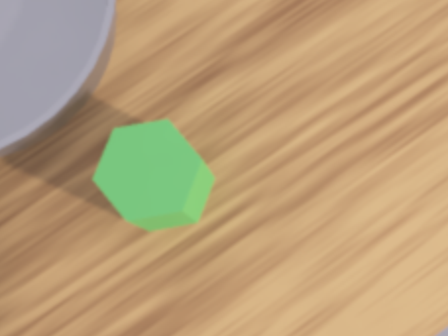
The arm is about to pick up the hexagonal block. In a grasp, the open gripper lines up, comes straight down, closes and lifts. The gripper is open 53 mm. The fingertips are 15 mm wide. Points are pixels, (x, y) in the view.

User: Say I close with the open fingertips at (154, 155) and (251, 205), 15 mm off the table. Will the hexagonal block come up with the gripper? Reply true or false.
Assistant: false
